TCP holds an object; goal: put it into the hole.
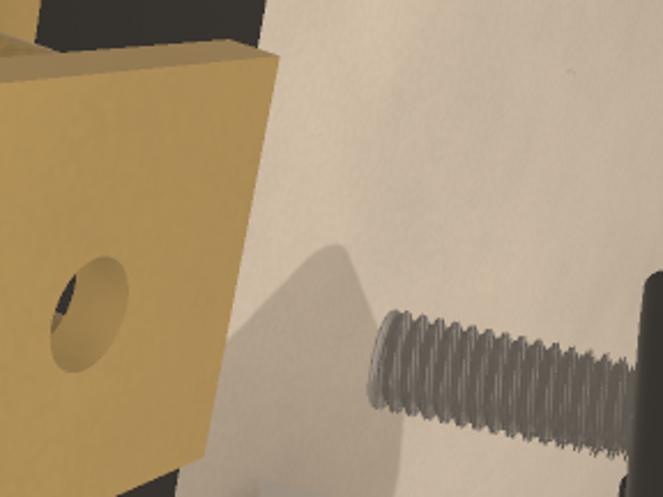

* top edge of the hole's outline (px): (113, 258)
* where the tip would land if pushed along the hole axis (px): (149, 268)
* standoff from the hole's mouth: 16 mm
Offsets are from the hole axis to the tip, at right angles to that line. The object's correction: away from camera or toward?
Toward the camera.
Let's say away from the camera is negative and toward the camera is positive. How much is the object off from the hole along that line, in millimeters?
-4 mm
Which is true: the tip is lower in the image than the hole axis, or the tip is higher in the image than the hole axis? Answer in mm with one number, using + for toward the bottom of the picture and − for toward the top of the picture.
-4
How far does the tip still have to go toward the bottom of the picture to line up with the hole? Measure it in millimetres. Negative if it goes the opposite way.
4
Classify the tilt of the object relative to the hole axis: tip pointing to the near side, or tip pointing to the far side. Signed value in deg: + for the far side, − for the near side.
-11
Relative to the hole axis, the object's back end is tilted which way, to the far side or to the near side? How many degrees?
far side, 11 degrees
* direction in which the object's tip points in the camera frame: [-0.97, -0.20, 0.16]
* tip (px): (381, 358)
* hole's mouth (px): (90, 315)
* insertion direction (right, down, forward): [-0.88, -0.33, 0.35]
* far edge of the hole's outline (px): (121, 326)
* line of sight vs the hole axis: 58 degrees
